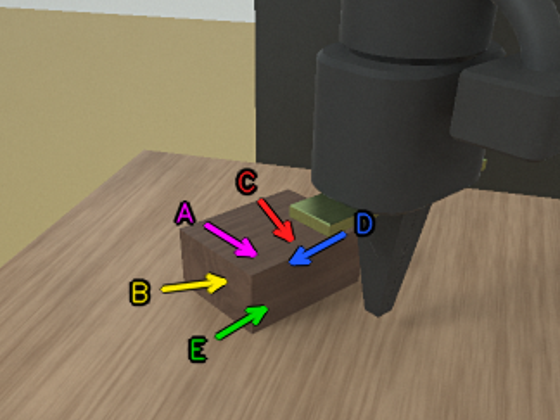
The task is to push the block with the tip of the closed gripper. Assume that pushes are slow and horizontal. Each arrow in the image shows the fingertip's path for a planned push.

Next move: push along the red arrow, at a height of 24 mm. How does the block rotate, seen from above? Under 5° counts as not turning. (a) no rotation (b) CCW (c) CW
c
